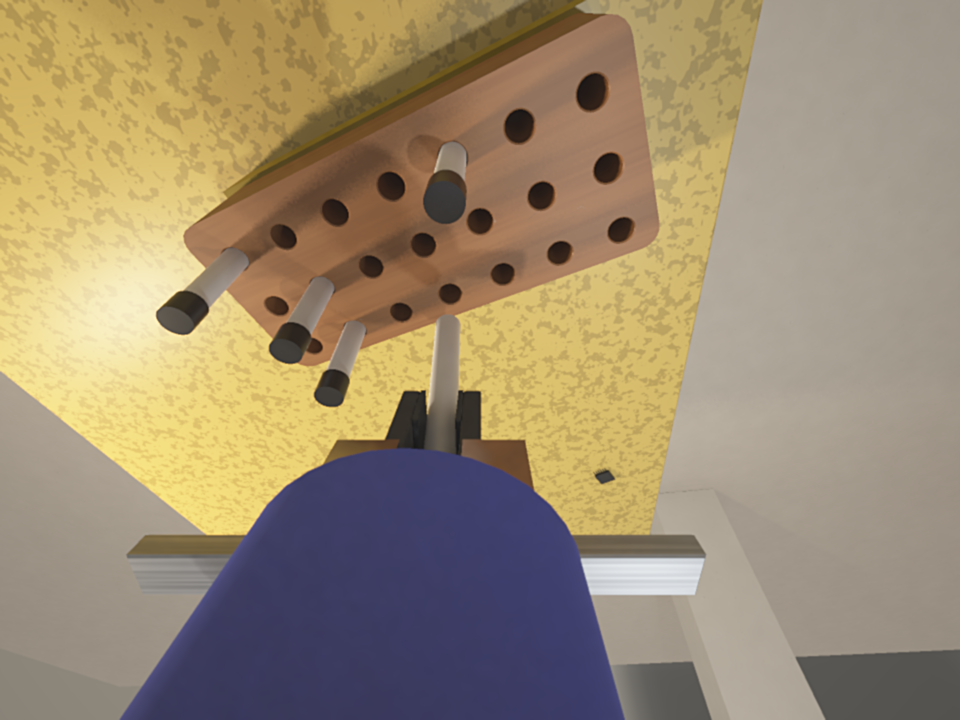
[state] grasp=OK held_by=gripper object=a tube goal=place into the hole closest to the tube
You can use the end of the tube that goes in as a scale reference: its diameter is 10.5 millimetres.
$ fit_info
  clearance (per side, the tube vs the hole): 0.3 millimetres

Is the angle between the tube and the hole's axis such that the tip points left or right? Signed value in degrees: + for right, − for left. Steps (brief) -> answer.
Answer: Tip at (448, 323)
50 mm back along its center line: (443, 412)
If it were straight, that would be at (439, 409)
The difference has a component of 3.7 px right
At about 2.94 px/mm, that's 3.7 / 2.94 = 1.3 mm
Its tail end leans asin(1.3 / 50) = 1° that way, so its tip points left
Answer: -1

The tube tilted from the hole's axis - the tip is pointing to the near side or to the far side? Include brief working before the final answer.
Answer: If it were straight, the tube would be seen about 36° from end-on
It's seen about 37° from end-on
Its tail end leans 37 - 36 = 1° to the far side, so its tip points to the near side
Answer: near side

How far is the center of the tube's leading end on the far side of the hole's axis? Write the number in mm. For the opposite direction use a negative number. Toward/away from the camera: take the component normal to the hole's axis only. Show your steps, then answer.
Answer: Tip at (448, 323), hole at (450, 294)
Gap along the axis ≈ 25.0 mm
Pushed straight in, it lands at (451, 292)
Its miss has a component of 1.7 px to the near side
Scale that way ≈ 1.8 px/mm
Offset = 1.7 / 1.8 = 0.9 mm
Answer: -0.9
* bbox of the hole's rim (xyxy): [438, 284, 461, 304]
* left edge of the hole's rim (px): (438, 293)
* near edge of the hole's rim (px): (451, 284)
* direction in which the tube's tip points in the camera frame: [-0.02, -0.68, 0.74]
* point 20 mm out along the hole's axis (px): (447, 318)
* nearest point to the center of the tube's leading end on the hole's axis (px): (447, 324)
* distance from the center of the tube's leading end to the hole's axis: 1.1 mm
